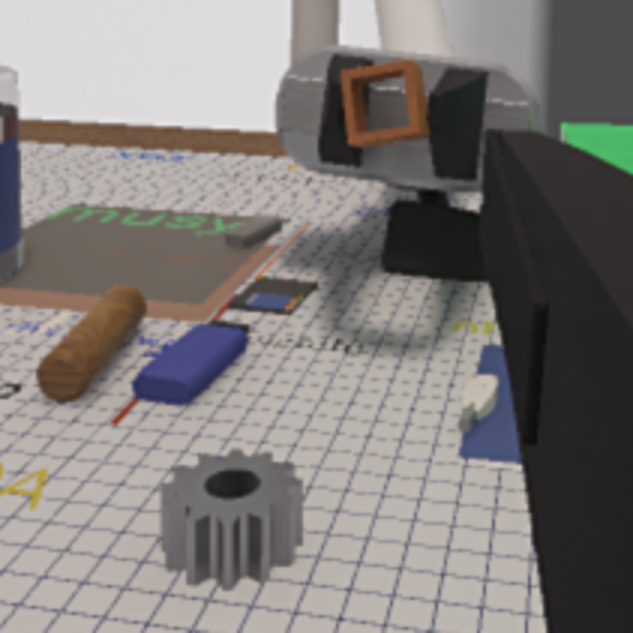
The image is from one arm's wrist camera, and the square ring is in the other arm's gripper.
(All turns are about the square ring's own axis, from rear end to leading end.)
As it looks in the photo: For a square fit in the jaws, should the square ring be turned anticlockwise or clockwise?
Clockwise

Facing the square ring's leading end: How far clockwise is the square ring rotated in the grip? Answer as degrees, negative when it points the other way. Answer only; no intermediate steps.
-14.6

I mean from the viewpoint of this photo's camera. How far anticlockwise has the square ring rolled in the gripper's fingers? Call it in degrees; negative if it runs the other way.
14.6
